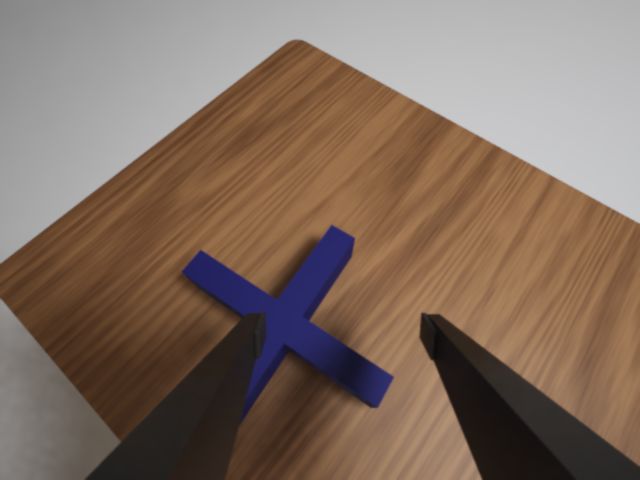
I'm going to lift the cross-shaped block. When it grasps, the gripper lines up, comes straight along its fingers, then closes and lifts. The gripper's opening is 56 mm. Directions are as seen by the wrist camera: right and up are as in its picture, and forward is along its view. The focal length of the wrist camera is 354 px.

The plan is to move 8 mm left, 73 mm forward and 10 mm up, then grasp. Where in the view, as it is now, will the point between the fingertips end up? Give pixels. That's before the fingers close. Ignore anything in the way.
[321, 276]

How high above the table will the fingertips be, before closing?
1 mm

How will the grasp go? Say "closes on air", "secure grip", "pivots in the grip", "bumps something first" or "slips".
bumps something first

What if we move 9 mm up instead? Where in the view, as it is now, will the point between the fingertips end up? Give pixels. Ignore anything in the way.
[343, 300]

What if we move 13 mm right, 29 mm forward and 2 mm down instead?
[367, 313]

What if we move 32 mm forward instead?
[338, 307]

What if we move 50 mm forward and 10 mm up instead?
[336, 280]

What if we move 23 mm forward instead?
[339, 311]

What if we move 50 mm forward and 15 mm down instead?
[336, 329]

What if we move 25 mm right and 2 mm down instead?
[410, 328]
